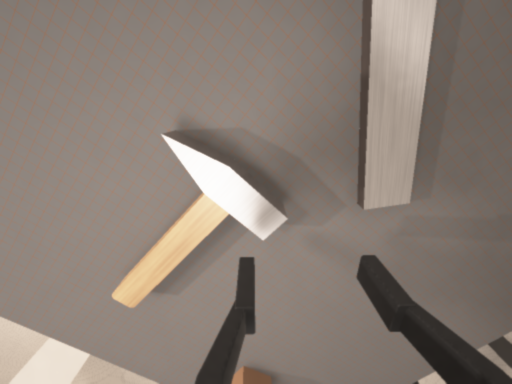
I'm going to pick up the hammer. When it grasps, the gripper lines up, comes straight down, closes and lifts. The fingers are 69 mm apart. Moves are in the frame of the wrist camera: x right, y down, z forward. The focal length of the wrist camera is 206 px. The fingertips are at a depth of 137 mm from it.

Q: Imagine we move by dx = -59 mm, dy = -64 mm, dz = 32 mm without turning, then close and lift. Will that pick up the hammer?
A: Yes

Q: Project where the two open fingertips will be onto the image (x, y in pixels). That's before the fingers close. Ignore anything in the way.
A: (183, 175) and (267, 174)

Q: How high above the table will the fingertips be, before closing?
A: 14 mm

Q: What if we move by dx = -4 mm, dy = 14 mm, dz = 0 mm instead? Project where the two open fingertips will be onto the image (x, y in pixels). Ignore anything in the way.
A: (248, 289) and (351, 288)

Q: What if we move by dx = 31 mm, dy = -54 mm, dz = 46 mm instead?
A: (289, 188) and (367, 187)
